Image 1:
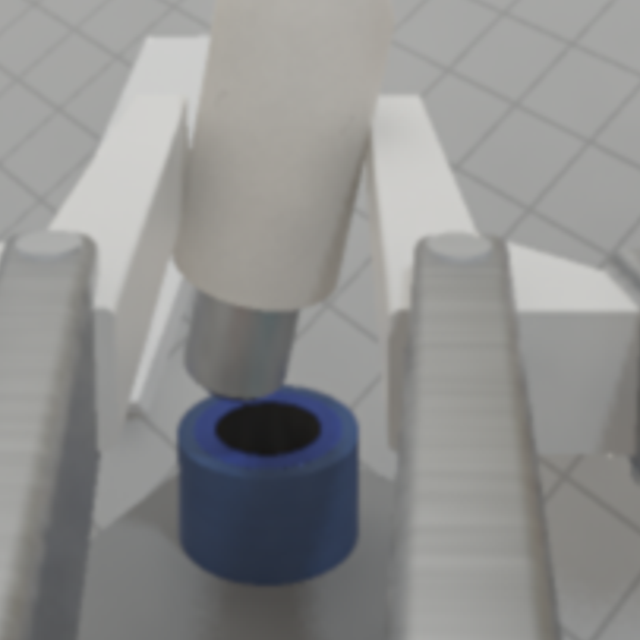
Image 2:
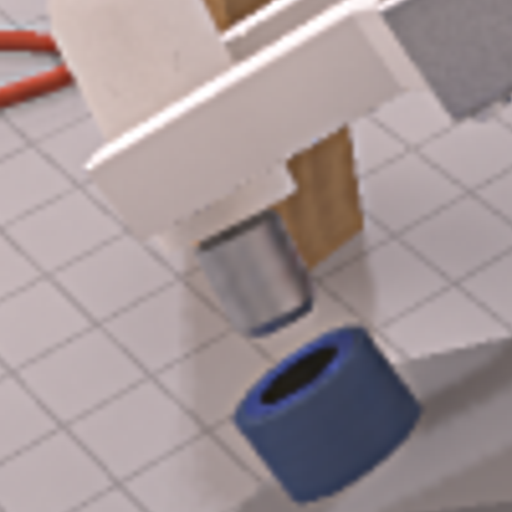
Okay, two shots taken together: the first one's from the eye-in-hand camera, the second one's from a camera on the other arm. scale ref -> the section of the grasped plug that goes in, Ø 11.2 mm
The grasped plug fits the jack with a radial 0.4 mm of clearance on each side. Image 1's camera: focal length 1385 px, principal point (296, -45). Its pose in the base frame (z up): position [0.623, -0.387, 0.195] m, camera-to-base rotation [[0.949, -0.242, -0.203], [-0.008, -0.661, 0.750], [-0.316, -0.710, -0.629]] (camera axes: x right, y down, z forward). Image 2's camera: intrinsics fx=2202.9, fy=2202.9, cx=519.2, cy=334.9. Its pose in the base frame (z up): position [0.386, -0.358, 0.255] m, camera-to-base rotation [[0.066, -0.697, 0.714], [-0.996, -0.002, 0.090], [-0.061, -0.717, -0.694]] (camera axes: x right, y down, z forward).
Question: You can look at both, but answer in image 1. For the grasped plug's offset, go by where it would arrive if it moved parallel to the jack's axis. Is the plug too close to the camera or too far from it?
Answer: Too close

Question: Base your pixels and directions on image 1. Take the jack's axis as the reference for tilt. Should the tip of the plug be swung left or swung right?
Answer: It should be swung right.

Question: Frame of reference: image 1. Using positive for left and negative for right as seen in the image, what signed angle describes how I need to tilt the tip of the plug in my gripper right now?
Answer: -11°

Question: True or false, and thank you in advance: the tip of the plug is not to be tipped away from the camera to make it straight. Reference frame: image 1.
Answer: True

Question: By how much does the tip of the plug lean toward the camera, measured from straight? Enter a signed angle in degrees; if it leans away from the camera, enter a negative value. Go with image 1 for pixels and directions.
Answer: -6°
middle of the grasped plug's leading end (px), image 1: (232, 379)
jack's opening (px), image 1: (268, 428)
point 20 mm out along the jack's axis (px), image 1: (267, 257)
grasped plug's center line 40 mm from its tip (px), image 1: (301, 31)
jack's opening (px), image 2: (299, 375)
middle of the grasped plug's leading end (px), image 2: (282, 323)
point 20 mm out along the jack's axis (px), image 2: (204, 248)
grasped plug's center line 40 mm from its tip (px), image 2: (130, 22)
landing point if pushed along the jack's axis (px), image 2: (320, 373)
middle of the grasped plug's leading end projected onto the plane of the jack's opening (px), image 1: (232, 447)
